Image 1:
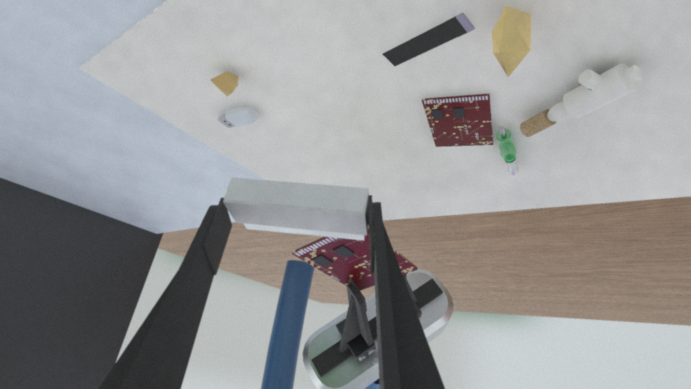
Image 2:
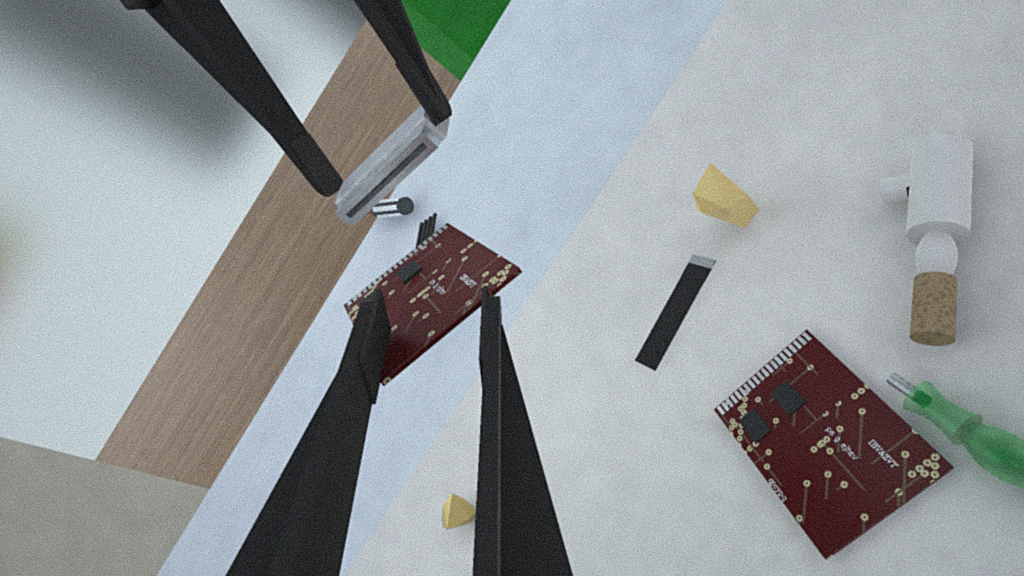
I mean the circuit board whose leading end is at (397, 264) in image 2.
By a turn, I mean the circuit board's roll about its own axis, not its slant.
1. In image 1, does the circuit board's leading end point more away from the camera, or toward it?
Toward
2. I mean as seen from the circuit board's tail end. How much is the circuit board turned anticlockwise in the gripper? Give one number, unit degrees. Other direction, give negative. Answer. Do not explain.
32
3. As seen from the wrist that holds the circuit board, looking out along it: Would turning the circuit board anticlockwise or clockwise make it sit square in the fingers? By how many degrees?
Clockwise, 32°
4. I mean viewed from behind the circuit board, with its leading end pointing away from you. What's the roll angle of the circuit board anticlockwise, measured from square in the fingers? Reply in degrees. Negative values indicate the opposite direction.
32
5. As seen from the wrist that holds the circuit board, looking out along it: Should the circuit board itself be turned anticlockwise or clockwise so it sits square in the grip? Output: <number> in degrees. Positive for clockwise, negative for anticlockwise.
32
